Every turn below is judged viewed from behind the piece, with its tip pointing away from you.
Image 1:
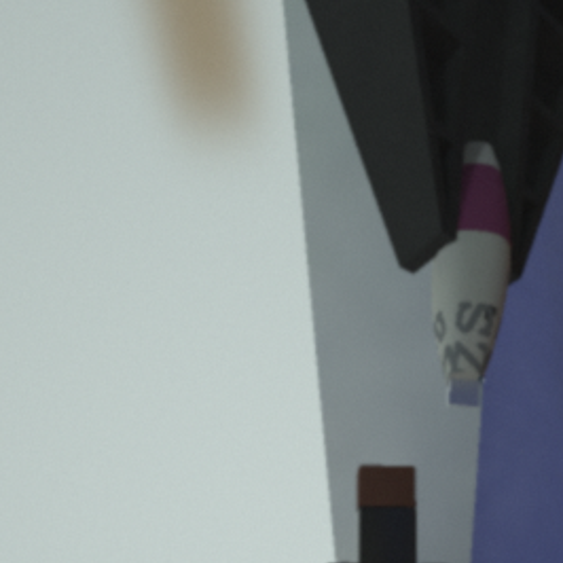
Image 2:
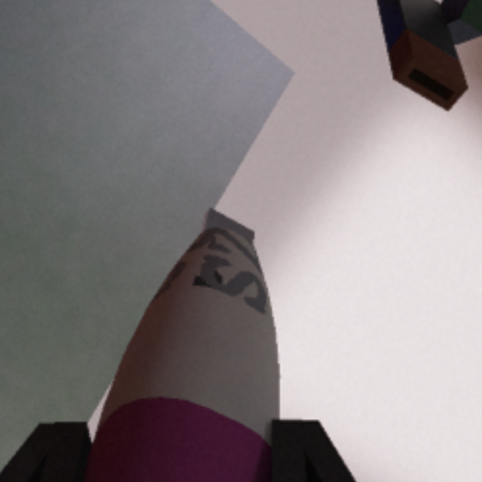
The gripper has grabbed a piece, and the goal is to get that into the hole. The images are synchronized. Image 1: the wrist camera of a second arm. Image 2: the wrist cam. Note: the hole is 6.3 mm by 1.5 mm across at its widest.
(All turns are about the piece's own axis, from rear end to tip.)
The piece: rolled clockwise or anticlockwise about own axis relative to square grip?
clockwise
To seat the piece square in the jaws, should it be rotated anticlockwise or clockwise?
anticlockwise
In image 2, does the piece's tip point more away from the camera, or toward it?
away
